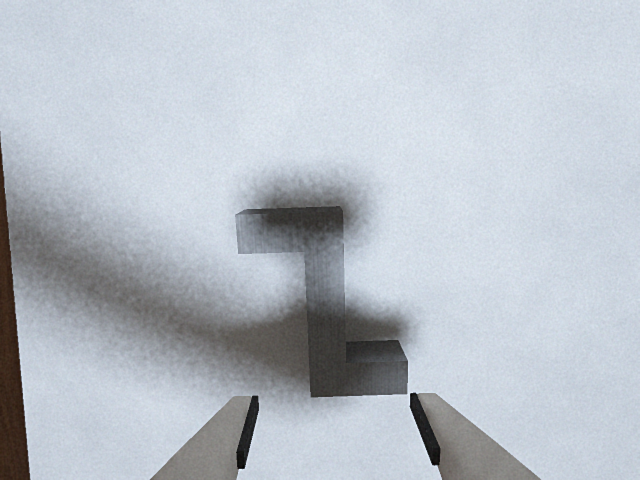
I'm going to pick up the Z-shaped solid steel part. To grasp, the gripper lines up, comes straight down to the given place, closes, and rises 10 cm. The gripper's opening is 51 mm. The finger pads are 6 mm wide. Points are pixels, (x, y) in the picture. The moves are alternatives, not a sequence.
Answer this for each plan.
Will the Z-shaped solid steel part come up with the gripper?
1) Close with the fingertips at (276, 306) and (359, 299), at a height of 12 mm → Yes.
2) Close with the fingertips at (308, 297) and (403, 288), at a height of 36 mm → No.
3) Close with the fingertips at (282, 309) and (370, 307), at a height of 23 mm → Yes.
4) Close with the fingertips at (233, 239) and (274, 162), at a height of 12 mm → No.
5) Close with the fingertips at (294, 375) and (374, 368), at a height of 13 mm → No.
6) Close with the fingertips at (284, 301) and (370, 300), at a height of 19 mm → Yes.
